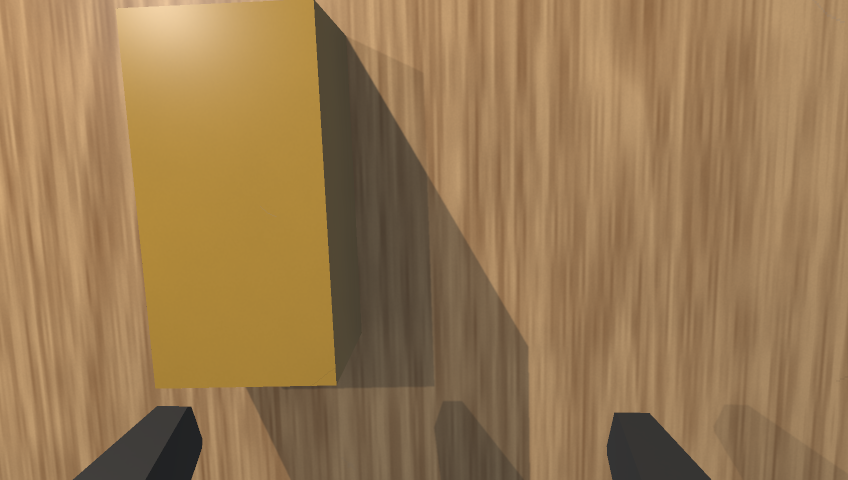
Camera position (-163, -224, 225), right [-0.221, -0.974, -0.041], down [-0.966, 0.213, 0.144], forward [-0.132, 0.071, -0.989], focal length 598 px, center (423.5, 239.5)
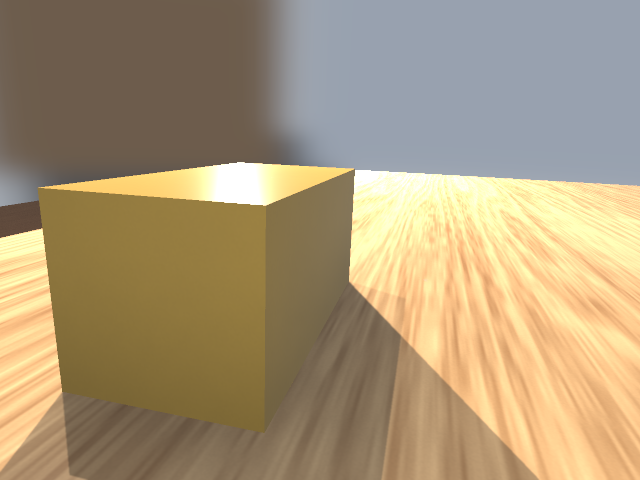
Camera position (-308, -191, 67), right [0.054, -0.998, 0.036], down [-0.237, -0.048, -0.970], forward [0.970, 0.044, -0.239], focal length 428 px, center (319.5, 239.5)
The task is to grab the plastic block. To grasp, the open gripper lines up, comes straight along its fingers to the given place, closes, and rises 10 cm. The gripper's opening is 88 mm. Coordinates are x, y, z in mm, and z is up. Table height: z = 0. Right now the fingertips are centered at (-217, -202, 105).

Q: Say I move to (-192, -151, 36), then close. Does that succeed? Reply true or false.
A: true

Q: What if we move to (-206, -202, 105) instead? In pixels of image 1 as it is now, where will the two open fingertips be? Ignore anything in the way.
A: (183, 376) and (601, 381)

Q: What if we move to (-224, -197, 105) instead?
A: (186, 458) and (594, 465)
